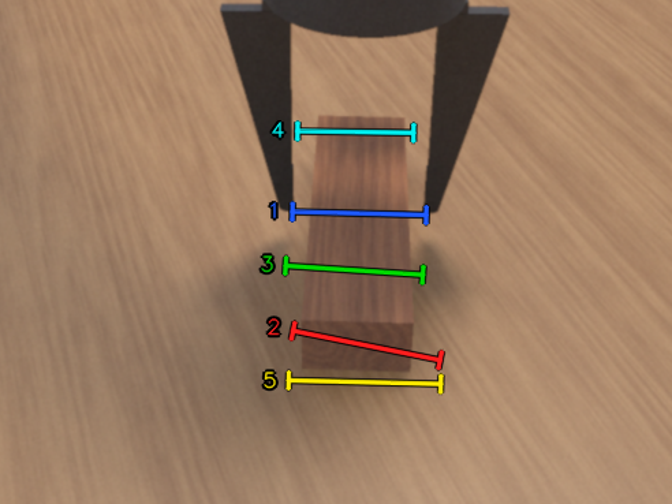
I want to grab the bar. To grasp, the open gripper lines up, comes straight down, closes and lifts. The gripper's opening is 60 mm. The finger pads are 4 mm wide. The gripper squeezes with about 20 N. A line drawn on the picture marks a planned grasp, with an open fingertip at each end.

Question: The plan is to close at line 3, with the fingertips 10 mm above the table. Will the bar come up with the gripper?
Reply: Yes
